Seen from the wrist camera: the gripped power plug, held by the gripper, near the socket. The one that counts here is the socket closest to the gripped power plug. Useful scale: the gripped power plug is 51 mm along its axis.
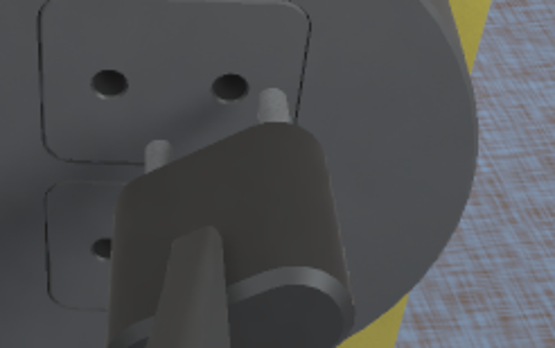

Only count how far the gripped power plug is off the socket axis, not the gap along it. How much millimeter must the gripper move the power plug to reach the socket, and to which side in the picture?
6.9 mm to the left
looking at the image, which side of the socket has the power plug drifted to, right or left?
right
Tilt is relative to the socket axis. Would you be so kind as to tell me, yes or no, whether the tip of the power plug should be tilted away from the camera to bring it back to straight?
No
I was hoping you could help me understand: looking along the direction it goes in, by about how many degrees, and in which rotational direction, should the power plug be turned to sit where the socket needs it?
31° clockwise
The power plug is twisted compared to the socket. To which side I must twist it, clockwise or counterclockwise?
Clockwise
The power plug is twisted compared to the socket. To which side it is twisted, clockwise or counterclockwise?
Counterclockwise
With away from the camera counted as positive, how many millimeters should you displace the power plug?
-0.9 mm
